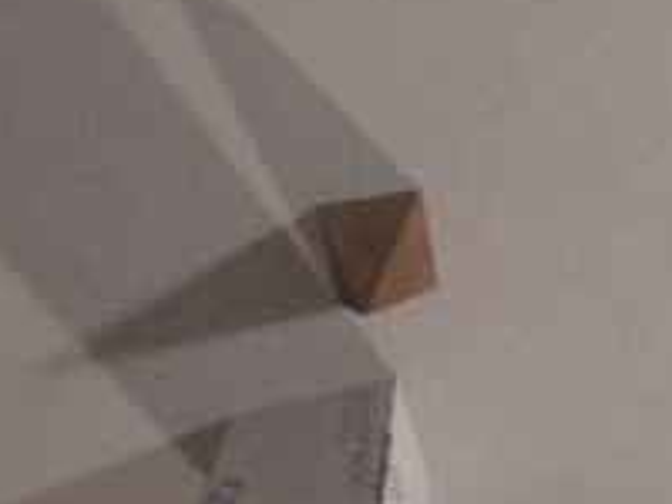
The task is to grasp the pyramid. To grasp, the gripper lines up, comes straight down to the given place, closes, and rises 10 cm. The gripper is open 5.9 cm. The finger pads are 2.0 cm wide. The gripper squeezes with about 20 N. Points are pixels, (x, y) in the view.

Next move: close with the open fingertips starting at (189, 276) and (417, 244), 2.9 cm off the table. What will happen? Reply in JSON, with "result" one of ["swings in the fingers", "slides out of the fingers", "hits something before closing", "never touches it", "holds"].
{"result": "holds"}
